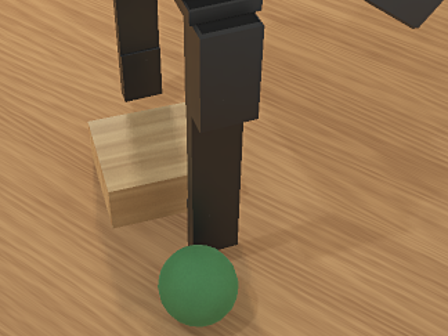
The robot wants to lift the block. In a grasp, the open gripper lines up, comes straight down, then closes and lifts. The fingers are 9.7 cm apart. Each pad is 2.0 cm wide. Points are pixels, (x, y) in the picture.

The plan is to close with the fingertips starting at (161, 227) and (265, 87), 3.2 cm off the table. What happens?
The fingers miss it, and close on air.
